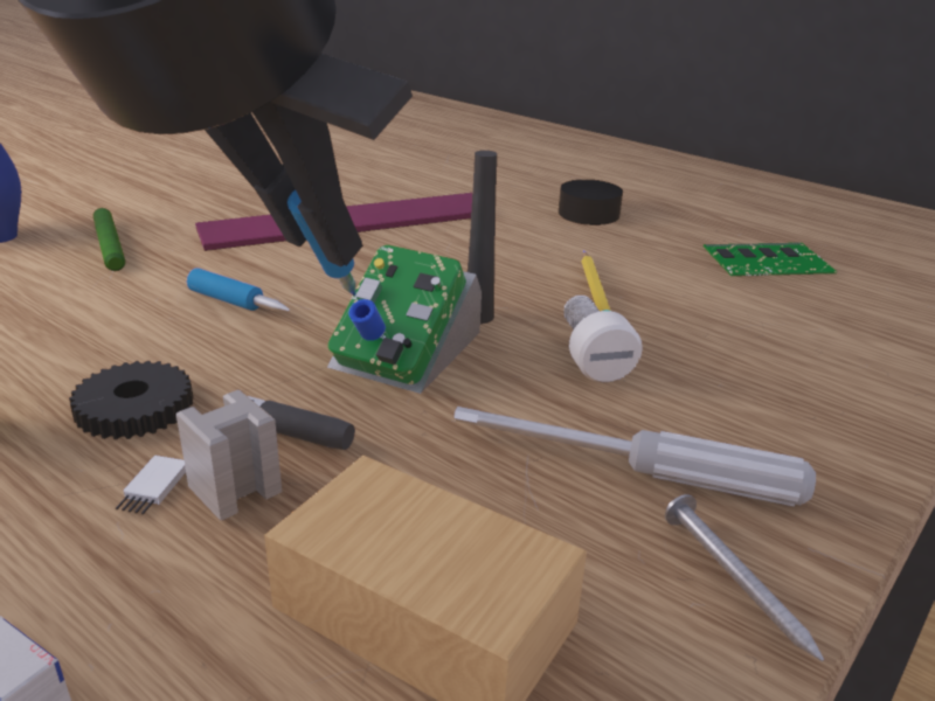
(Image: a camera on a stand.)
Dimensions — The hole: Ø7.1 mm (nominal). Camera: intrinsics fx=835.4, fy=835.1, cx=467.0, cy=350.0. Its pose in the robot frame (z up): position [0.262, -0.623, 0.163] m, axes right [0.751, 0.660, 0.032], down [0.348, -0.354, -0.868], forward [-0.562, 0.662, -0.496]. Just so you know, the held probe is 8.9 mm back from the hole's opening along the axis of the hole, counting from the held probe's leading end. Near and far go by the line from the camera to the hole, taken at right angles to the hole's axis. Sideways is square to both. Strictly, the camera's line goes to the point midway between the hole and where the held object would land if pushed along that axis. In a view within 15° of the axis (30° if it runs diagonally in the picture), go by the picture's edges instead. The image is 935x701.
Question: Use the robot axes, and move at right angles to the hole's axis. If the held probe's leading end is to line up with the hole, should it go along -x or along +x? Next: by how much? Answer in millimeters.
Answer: 1.4 mm +x
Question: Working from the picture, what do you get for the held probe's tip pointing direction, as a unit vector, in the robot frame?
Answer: [-0.21, 0.51, -0.83]
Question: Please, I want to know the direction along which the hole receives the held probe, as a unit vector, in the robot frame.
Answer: [-0.15, 0.51, -0.85]
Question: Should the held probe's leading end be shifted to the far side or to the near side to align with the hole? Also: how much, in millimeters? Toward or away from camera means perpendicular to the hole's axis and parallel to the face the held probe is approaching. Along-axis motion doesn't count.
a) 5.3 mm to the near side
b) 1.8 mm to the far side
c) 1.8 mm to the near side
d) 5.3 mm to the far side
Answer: c
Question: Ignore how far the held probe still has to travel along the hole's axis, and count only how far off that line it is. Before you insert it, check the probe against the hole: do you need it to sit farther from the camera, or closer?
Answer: Closer
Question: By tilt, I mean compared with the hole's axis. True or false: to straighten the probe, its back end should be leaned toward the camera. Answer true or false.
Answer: false
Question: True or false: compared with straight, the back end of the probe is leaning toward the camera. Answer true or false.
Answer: true
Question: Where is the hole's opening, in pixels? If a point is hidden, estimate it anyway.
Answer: (361, 310)
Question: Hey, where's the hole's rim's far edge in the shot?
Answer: (358, 304)
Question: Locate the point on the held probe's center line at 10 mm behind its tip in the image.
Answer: (348, 283)
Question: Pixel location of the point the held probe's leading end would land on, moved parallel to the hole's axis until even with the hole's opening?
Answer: (361, 306)
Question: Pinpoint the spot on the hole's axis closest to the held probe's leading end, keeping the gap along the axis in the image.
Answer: (355, 298)
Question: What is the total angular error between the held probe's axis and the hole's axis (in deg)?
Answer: 3
